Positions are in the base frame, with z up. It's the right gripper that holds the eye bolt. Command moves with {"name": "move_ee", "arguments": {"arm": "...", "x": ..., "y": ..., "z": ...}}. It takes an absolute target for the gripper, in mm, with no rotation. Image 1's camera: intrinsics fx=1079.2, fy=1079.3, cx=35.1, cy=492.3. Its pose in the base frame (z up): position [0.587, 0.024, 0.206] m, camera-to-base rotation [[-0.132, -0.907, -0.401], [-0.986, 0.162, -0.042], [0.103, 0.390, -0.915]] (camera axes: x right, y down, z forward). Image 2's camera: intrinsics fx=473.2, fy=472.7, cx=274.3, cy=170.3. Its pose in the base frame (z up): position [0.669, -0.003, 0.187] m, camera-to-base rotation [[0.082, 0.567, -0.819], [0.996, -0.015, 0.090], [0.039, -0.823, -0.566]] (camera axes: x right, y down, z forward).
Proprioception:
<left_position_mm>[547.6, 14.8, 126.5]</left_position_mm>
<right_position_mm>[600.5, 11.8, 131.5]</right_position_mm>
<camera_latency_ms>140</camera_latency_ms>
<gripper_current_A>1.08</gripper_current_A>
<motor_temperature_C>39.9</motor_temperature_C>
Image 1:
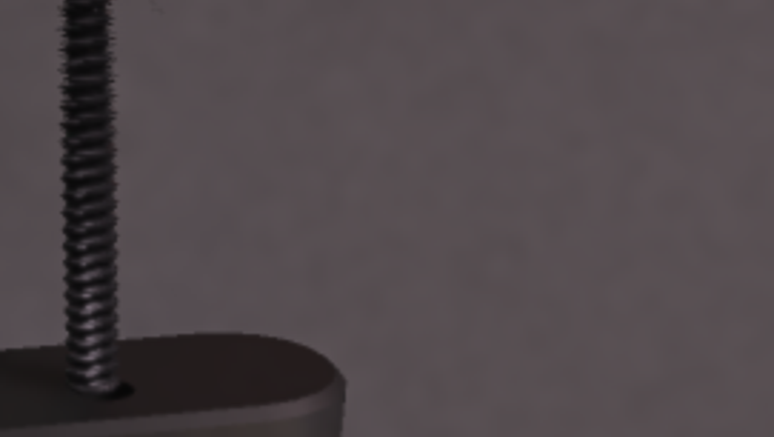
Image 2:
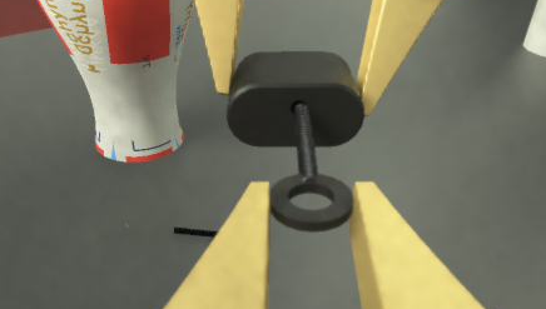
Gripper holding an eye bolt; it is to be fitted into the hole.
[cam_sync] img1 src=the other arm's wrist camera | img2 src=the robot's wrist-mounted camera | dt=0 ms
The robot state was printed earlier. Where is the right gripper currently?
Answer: [600.5, 11.8, 131.5]

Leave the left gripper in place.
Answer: {"name": "move_ee", "arguments": {"arm": "left", "x": 547.6, "y": 14.8, "z": 126.5}}

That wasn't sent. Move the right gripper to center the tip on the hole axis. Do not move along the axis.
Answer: {"name": "move_ee", "arguments": {"arm": "right", "x": 600.4, "y": 10.9, "z": 132.1}}
